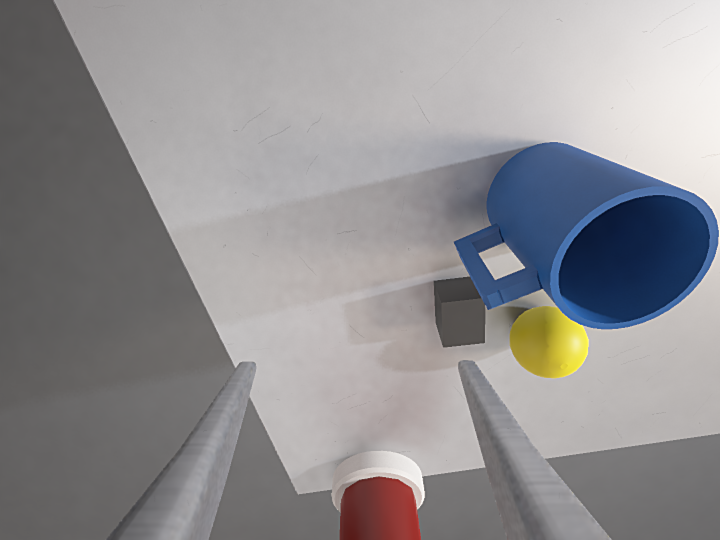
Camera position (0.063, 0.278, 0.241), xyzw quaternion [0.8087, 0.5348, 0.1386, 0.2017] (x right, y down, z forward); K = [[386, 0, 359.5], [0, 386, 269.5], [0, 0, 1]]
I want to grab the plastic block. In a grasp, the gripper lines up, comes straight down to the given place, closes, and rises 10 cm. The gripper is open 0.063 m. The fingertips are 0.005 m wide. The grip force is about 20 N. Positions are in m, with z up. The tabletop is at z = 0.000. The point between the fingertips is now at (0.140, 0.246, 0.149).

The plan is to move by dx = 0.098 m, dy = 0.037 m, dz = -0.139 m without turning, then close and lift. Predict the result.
It's held firmly, and lifts cleanly.

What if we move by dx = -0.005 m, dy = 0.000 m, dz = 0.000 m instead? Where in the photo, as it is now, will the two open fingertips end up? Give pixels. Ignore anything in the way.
(247, 354) and (453, 353)

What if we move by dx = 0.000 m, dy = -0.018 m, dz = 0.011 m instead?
(193, 411) and (407, 409)

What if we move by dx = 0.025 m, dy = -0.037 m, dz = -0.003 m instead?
(205, 437) and (378, 436)

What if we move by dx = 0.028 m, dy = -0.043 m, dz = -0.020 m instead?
(210, 412) and (364, 411)

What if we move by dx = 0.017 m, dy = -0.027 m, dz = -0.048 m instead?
(247, 336) and (386, 335)

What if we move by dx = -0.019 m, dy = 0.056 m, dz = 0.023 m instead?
(415, 300) and (710, 299)

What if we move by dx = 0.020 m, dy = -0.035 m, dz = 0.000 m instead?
(197, 437) and (377, 436)

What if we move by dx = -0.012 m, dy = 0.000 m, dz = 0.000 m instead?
(235, 337) and (446, 336)
